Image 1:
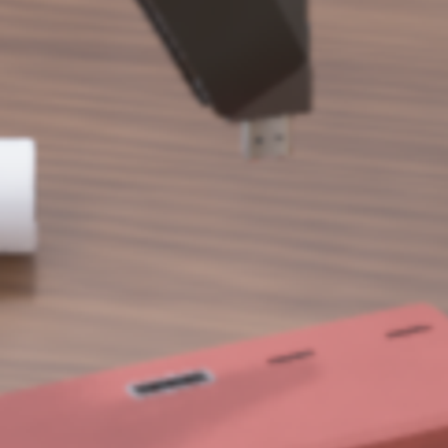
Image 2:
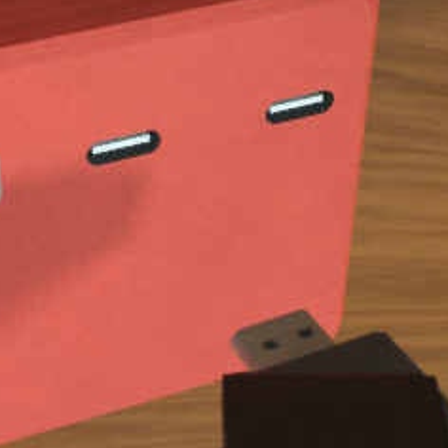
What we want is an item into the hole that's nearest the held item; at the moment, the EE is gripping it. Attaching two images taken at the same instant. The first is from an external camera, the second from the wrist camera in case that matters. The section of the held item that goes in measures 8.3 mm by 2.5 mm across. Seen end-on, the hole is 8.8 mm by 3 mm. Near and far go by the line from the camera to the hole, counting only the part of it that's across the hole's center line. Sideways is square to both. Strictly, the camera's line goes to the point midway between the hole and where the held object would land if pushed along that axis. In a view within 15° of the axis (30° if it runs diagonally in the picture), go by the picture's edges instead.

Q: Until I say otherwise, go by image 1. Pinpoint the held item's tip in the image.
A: (267, 157)
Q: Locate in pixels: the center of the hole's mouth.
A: (291, 357)
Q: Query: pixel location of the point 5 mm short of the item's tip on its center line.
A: (266, 127)
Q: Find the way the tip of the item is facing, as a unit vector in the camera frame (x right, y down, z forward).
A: [0.03, 0.89, 0.45]
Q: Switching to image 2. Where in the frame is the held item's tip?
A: (268, 327)
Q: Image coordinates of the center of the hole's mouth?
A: (124, 148)
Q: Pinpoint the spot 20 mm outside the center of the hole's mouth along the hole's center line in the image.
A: (200, 249)
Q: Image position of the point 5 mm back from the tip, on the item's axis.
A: (296, 360)
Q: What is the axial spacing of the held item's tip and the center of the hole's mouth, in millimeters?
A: 34.7
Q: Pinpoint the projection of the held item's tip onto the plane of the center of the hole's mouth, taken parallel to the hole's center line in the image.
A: (123, 138)
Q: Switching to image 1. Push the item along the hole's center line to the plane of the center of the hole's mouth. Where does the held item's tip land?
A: (288, 355)
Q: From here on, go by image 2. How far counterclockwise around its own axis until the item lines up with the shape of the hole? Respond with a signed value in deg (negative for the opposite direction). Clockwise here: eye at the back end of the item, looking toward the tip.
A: 0
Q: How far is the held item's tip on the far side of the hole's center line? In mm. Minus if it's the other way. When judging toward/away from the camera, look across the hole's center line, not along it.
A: -1.1
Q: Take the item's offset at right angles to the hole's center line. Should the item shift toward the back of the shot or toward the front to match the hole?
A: Toward the back
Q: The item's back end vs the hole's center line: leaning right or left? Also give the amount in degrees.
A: 2 degrees right
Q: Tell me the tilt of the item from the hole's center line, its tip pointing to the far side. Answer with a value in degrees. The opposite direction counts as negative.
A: -2
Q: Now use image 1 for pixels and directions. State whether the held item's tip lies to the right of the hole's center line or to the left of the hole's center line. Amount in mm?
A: 0.4 mm left
